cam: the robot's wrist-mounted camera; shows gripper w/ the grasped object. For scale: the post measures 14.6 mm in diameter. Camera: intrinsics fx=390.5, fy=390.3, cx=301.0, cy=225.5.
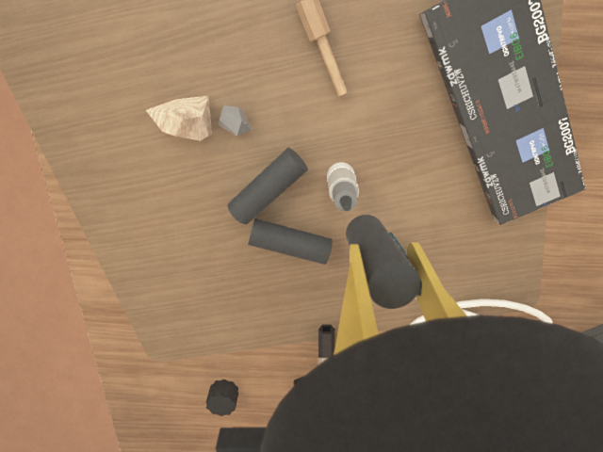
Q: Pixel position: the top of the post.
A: (347, 207)

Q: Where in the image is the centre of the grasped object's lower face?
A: (364, 232)

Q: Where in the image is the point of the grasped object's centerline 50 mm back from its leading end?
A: (389, 277)

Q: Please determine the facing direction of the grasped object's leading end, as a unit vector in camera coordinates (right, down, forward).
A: [-0.04, -0.33, 0.94]

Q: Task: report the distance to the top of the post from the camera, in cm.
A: 22.0 cm

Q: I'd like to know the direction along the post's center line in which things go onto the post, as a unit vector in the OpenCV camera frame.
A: [0.02, -0.45, 0.89]

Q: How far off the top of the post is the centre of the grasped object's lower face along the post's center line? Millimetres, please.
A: 25 mm

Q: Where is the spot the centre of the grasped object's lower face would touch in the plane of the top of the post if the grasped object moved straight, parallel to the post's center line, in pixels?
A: (359, 212)

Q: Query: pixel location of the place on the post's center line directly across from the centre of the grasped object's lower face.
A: (351, 227)

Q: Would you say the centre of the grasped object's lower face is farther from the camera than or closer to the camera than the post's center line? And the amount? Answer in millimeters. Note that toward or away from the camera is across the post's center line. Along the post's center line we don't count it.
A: Farther, 4 mm

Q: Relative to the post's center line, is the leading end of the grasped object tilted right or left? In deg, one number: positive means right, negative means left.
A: -5

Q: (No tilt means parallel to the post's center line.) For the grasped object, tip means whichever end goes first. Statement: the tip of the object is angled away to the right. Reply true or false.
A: false

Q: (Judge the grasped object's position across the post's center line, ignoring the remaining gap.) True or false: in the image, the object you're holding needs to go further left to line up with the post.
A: True

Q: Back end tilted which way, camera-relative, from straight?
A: Toward the camera.

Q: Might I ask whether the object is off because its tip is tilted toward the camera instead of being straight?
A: No
